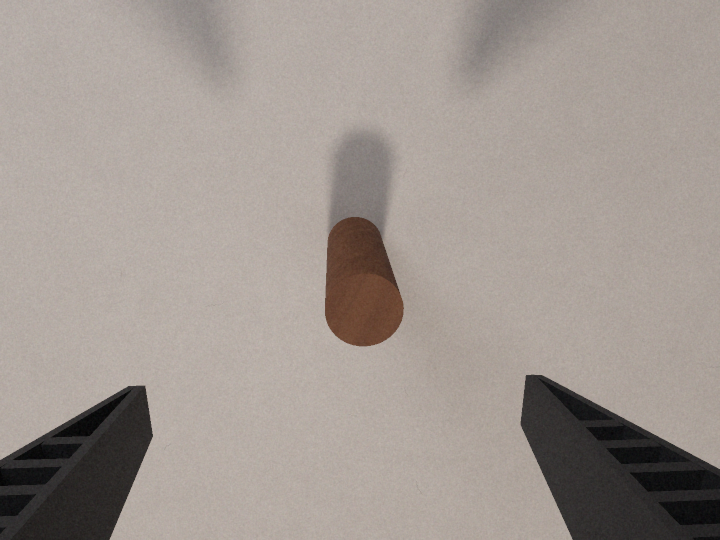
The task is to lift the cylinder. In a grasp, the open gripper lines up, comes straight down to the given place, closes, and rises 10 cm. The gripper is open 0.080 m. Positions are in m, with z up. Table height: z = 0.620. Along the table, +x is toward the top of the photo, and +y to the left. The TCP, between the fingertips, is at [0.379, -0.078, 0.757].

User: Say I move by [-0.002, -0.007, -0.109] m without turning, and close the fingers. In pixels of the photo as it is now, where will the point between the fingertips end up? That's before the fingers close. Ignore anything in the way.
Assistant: [353, 260]

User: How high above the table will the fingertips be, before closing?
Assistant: 0.028 m

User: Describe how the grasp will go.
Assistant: It's held firmly, and lifts cleanly.
